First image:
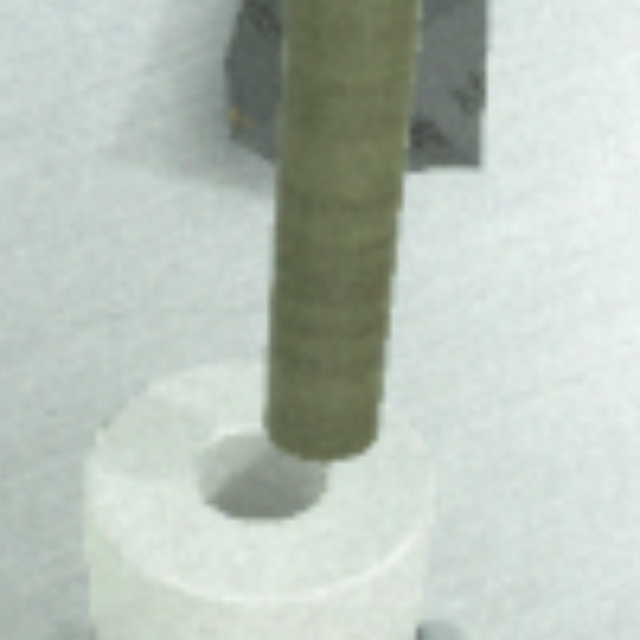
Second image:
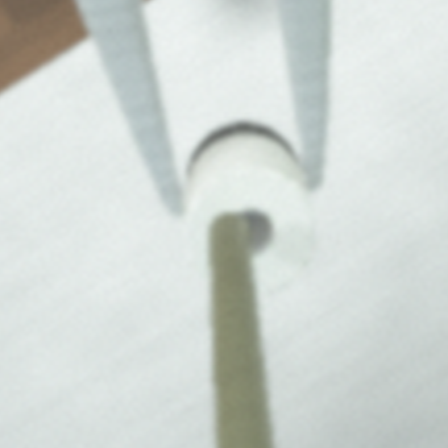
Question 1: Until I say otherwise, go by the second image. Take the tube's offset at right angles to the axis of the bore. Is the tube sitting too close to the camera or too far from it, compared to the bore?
Too close

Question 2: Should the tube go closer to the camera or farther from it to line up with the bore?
Farther

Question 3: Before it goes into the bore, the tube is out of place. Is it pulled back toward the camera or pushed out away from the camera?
Pulled back

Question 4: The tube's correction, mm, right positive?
4 mm

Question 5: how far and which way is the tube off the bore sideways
4 mm left

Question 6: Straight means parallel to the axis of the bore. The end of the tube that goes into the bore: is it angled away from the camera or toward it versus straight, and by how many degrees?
Toward the camera, 3°

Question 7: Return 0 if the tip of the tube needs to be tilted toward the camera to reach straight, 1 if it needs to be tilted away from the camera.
1
